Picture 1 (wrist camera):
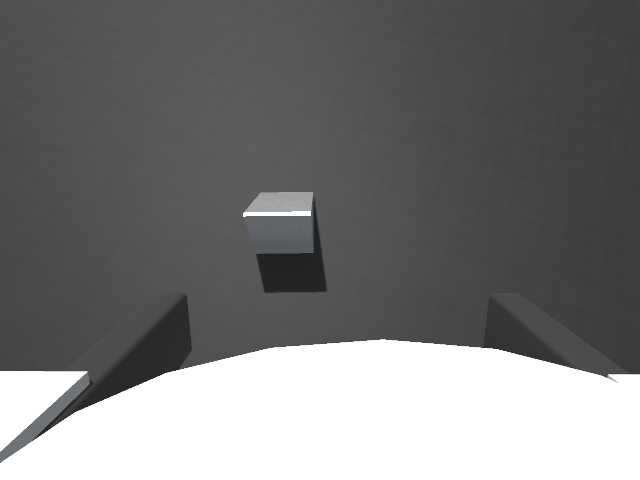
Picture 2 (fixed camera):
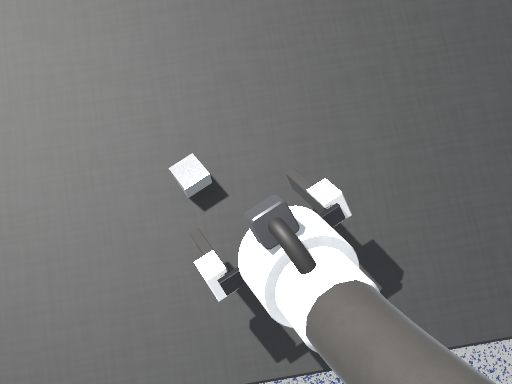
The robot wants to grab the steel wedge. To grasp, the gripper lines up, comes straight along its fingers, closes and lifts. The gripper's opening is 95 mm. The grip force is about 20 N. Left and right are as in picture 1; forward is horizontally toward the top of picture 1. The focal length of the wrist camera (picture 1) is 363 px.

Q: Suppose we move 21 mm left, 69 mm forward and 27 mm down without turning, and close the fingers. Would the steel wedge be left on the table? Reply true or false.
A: false

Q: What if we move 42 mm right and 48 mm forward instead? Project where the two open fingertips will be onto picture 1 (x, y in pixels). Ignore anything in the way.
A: [320, 202] and [563, 202]

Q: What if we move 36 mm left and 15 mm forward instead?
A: [96, 278] and [368, 279]

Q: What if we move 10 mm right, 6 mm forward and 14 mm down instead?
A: [233, 317] and [493, 318]

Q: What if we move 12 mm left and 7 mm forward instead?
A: [161, 300] and [443, 300]
